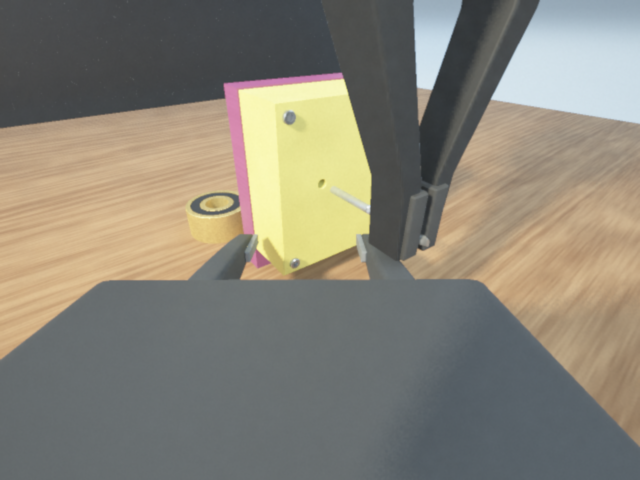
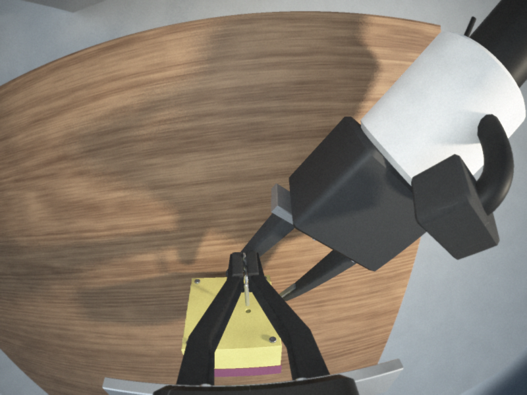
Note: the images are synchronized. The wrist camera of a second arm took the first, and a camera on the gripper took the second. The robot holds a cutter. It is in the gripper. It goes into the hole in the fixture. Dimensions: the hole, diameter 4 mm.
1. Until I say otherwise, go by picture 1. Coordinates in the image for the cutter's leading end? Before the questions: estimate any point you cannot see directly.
(332, 189)

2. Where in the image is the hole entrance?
(322, 183)

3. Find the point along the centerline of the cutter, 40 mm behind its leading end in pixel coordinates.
(407, 231)

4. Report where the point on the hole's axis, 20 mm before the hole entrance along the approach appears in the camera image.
(353, 201)

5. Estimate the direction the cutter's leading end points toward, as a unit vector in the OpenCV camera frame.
[-0.59, -0.45, 0.68]

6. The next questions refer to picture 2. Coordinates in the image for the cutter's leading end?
(247, 304)

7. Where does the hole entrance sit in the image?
(248, 310)

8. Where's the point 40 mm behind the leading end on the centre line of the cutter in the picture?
(244, 263)

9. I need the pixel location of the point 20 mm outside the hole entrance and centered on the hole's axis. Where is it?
(246, 292)

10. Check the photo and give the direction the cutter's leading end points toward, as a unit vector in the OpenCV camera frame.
[0.01, 0.90, 0.44]

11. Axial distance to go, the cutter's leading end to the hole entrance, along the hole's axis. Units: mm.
7.1 mm

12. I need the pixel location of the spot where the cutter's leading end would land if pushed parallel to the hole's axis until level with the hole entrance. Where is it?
(247, 311)

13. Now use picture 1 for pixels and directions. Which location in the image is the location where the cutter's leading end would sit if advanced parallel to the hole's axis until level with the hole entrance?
(322, 183)

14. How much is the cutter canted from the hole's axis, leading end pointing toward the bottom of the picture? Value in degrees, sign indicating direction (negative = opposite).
0
